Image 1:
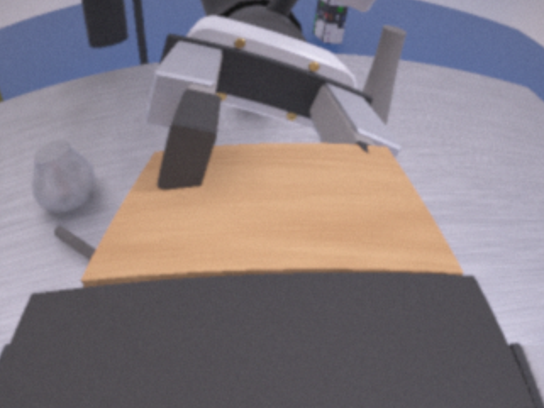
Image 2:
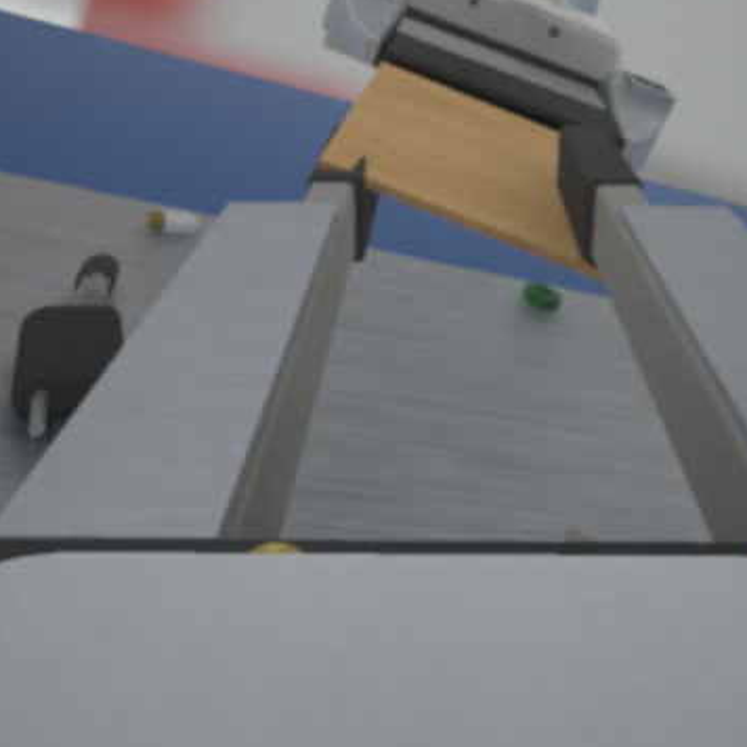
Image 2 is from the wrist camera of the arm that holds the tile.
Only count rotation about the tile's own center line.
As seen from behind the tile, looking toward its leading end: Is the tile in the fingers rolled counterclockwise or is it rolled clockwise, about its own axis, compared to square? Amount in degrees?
21° clockwise
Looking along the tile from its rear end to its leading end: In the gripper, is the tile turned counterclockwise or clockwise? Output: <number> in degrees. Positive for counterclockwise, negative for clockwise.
-21
